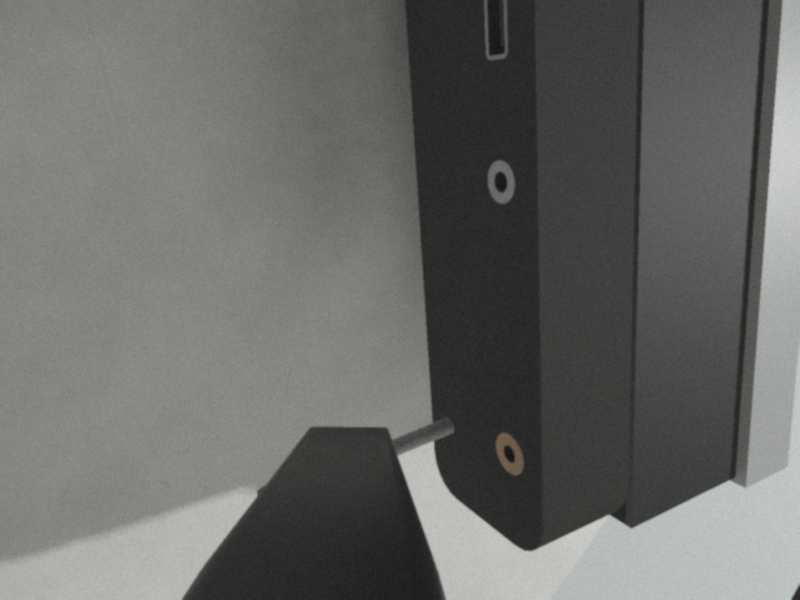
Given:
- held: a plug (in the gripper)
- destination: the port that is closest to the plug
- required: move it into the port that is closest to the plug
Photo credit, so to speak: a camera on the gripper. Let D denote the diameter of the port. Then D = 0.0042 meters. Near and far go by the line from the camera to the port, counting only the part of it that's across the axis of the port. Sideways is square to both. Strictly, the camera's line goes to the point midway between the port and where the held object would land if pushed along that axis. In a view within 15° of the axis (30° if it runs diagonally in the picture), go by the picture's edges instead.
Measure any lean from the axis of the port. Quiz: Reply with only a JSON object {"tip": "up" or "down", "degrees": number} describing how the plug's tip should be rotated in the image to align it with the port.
{"tip": "down", "degrees": 3}
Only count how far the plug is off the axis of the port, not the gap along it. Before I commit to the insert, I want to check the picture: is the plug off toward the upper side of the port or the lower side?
It's off toward the upper side in the picture.
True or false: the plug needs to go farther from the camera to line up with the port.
False
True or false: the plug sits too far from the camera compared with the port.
True
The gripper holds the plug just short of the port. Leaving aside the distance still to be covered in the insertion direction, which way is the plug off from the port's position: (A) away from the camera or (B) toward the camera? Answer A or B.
A
